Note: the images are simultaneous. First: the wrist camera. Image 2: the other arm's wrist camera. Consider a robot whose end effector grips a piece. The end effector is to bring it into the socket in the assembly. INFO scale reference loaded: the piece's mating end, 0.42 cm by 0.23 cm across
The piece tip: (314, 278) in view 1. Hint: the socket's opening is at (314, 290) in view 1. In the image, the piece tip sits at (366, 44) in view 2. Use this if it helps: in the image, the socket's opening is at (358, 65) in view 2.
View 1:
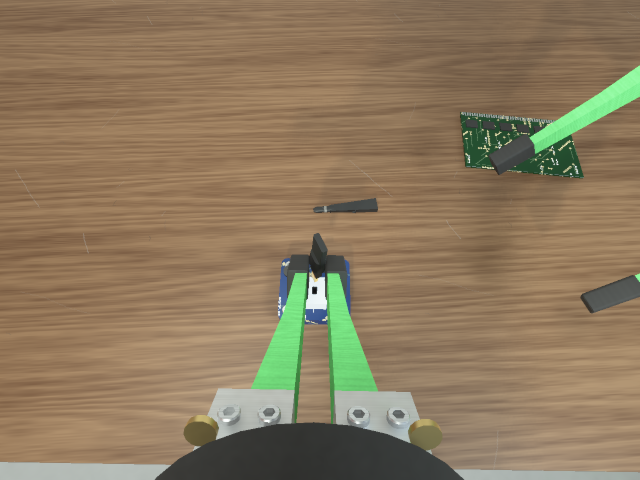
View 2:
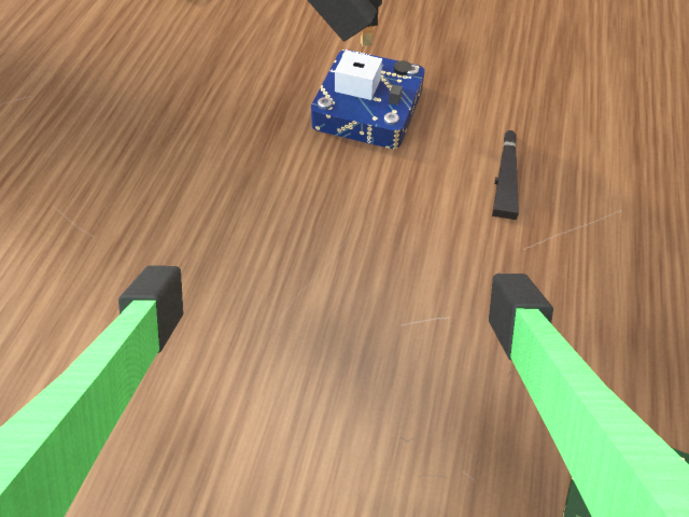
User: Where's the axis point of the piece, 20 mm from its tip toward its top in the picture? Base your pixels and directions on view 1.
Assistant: (317, 263)

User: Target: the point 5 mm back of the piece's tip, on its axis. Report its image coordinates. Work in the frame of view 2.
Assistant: (367, 33)

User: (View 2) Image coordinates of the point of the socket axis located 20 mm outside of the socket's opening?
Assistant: (360, 22)

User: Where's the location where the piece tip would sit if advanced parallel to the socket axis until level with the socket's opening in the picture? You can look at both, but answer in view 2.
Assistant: (365, 66)

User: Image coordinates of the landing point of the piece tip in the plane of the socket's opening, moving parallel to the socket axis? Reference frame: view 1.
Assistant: (314, 285)

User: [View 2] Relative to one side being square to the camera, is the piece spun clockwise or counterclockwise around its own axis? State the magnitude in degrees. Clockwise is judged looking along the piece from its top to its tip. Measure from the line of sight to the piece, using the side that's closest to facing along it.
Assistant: Hard to tell from this view: probably between 10° clockwise and 28° counterclockwise. A closer look or another angle would help.

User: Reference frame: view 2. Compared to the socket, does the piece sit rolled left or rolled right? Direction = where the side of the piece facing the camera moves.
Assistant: right

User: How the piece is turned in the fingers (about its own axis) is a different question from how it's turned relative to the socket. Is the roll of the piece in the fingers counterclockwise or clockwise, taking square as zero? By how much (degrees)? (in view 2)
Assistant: Can't tell exactly from this view: somewhere between 10° counterclockwise and 42° counterclockwise. I'd look again from closer, or from another side.

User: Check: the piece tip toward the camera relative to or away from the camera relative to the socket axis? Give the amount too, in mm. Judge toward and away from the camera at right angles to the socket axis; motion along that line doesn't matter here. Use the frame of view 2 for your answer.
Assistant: 0.8 mm toward

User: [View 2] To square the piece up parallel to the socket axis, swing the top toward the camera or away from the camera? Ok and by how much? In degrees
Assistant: 3° away
